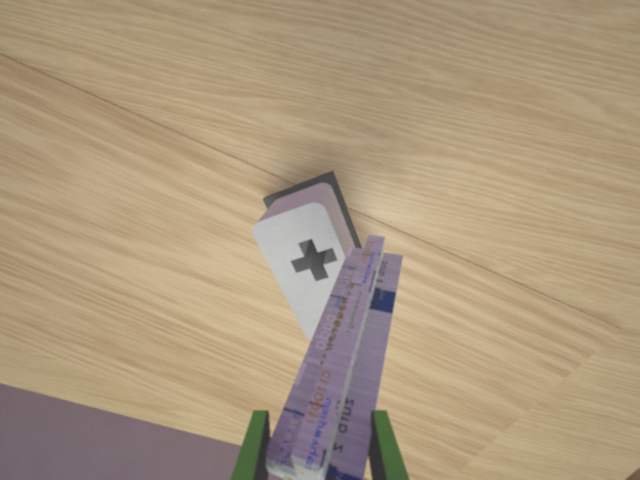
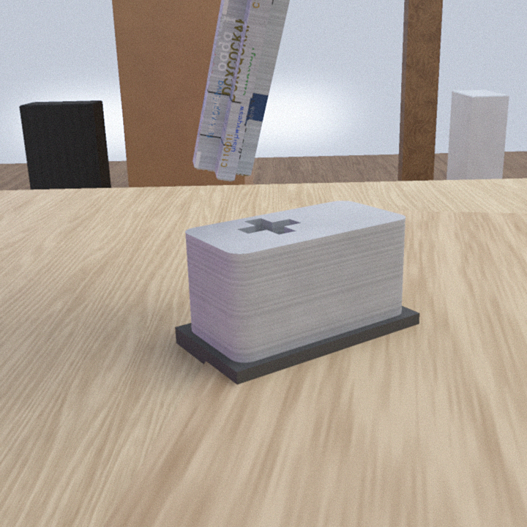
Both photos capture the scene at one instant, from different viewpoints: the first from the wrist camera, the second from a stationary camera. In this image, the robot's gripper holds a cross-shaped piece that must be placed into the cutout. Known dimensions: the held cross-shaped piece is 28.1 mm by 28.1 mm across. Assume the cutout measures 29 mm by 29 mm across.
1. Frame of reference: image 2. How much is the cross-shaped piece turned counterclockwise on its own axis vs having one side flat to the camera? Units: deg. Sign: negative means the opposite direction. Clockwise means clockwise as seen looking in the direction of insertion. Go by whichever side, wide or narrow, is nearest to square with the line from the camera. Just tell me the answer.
11
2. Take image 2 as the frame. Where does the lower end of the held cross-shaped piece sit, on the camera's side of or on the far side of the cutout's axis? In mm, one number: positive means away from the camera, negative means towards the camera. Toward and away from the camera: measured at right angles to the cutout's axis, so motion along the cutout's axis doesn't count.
33
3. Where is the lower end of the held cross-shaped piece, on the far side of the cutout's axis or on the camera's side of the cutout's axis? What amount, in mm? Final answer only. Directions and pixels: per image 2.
33 mm to the far side
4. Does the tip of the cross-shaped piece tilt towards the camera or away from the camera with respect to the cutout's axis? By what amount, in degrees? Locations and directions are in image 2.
10° away
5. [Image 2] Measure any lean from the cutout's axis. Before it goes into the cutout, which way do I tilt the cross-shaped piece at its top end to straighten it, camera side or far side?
Far side
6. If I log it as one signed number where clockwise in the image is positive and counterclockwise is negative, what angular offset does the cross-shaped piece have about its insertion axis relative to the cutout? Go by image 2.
22°
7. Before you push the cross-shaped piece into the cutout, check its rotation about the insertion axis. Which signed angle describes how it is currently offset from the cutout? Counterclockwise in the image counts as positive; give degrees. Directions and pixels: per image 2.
-22°
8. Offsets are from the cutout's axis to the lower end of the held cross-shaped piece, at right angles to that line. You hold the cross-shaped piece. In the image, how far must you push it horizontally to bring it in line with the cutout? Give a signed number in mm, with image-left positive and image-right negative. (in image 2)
-22 mm
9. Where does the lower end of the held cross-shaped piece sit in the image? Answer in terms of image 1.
(375, 255)
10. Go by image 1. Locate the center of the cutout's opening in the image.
(313, 260)
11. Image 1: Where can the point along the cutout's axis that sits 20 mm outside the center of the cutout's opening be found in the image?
(309, 277)
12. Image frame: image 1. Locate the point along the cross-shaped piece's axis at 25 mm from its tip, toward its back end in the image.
(366, 287)
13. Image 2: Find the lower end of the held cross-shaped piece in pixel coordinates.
(221, 170)
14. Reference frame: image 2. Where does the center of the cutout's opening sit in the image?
(269, 226)
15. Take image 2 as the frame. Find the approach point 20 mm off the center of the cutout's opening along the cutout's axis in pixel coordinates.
(268, 182)
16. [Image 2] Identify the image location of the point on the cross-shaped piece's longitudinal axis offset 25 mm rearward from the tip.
(231, 121)
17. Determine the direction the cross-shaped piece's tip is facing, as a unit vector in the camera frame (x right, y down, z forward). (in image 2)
[-0.21, 0.86, 0.45]
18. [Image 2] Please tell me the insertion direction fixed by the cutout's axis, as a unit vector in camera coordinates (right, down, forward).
[0.03, 0.95, 0.31]
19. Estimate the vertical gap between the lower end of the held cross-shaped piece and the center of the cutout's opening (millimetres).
20
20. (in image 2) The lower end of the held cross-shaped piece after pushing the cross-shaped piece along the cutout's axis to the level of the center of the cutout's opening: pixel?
(223, 210)
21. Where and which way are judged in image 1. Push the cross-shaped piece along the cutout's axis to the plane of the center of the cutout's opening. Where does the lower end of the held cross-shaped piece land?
(374, 240)
